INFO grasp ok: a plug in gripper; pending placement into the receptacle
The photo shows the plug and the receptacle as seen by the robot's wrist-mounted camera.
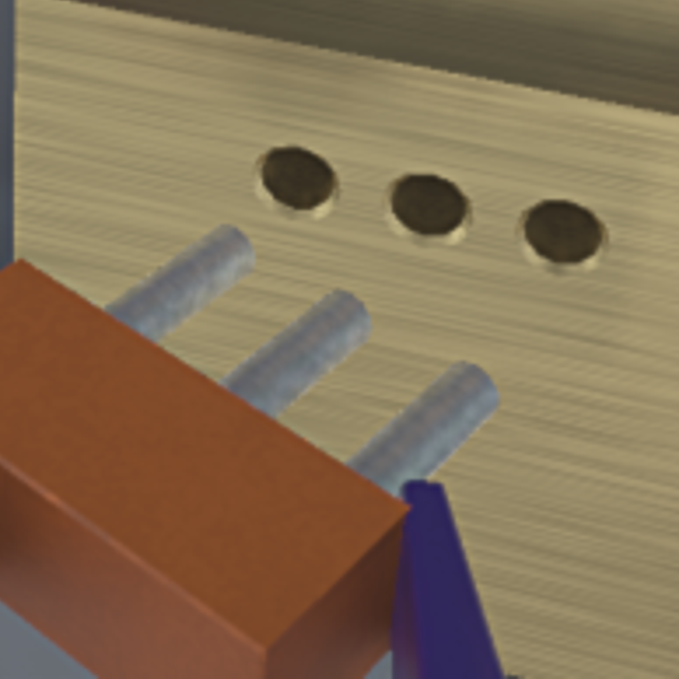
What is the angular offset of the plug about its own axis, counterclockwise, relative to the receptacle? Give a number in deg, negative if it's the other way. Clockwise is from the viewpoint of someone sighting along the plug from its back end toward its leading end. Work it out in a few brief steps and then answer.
Across its leading end, its midline runs from (214, 238) to (496, 402)
Matched to the receptacle, that would run from (214, 238) to (496, 402)
So it's rolled about 0°
Final answer: 0
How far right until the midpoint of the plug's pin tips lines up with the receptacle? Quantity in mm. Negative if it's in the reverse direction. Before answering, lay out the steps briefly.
Leading end at (348, 316), receptacle at (426, 210)
Gap along the axis ≈ 17.5 mm
Pushed straight in, it lands at (386, 185)
Its miss has a component of 45.9 px left
Scale that way ≈ 11.37 px/mm
Offset = 45.9 / 11.37 = 4.0 mm
Final answer: 4.0
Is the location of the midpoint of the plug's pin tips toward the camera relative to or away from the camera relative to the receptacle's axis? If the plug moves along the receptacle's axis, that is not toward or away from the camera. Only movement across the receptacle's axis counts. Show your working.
Leading end at (348, 316), receptacle at (426, 210)
Gap along the axis ≈ 17.5 mm
Pushed straight in, it lands at (386, 185)
Its miss has a component of 12.1 px toward the camera
Scale that way ≈ 8.97 px/mm
Offset = 12.1 / 8.97 = 1.3 mm
Final answer: Toward
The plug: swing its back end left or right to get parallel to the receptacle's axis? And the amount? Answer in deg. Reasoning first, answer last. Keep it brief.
Leading end at (348, 316)
30 mm back along its center line: (96, 523)
If it were straight, that would be at (263, 611)
The difference has a component of 186.7 px left
At about 14.61 px/mm, that's 186.7 / 14.61 = 12.8 mm
Its back end leans asin(12.8 / 30) = 25° that way, so its leading end points right
Final answer: Right, 25°
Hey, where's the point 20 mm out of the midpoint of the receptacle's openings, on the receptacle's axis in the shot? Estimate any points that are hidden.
(387, 364)
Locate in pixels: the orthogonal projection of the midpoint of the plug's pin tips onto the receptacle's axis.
(393, 343)
